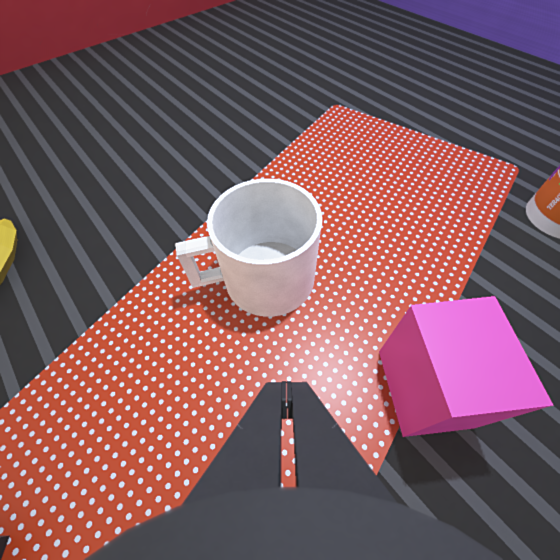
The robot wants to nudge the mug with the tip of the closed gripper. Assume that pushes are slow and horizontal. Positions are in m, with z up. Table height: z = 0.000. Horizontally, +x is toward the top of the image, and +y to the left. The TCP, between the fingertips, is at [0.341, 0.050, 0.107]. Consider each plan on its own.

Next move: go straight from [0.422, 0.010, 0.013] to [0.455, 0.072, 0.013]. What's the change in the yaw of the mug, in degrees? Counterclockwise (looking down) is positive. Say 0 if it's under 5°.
-25

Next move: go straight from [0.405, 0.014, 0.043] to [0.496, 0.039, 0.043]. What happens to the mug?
It slides, and turns counterclockwise by about 45° (seen from above).

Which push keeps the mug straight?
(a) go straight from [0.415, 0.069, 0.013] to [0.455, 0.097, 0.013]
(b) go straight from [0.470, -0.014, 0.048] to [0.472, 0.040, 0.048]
(b)

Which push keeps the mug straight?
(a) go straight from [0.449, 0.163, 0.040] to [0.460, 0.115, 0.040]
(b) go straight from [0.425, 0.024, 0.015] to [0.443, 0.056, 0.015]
(a)

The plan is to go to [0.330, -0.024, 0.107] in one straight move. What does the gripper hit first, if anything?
Nothing

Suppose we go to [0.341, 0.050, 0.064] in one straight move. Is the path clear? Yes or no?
Yes
